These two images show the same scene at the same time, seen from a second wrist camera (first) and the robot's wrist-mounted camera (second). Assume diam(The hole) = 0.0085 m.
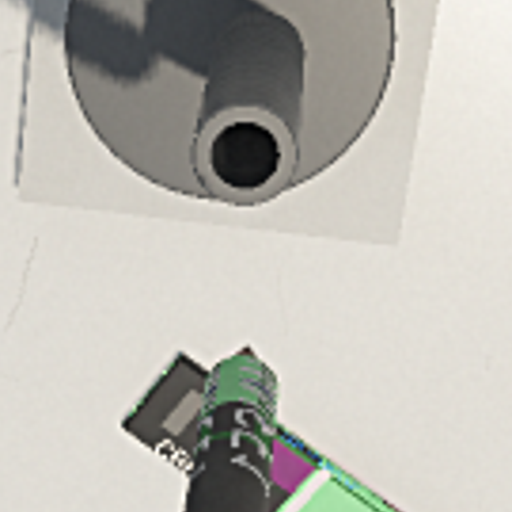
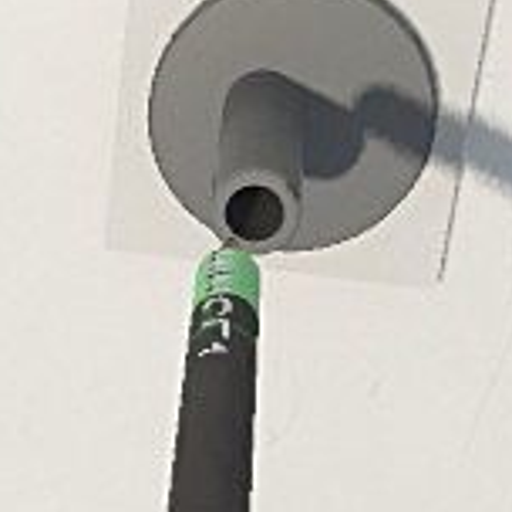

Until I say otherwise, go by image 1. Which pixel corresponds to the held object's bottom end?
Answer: [247, 348]

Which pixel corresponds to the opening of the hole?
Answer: [244, 155]

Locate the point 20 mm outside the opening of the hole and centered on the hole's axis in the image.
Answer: [237, 207]

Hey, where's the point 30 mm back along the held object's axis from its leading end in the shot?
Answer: [232, 461]

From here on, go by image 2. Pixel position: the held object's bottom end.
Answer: [231, 239]

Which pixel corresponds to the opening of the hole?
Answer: [254, 213]

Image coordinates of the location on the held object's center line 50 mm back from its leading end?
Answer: [214, 438]

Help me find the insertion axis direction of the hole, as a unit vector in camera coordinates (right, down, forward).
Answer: [0.16, -0.43, 0.89]

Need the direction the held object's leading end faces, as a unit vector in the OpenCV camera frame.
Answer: [0.15, -0.44, 0.88]

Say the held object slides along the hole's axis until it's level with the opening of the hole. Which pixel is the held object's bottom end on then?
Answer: [242, 142]

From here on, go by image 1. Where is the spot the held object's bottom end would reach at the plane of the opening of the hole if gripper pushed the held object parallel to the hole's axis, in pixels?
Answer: [258, 236]

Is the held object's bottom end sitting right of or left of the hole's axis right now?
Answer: Right

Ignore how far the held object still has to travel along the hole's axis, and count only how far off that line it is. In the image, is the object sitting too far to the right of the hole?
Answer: Yes

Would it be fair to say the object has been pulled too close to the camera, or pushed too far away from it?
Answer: pushed

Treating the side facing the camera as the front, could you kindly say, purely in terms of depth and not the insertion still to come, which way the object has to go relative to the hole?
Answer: Toward the front

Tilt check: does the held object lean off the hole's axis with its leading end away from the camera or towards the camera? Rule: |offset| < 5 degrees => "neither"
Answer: neither

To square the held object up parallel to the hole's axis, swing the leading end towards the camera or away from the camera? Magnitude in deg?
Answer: Towards, 1 degree

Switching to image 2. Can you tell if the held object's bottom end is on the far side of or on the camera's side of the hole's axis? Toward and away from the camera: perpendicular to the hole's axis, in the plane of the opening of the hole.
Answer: Camera's side

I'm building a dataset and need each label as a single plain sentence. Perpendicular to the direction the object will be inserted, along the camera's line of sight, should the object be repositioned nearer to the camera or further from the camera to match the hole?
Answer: It should be repositioned further from the camera.
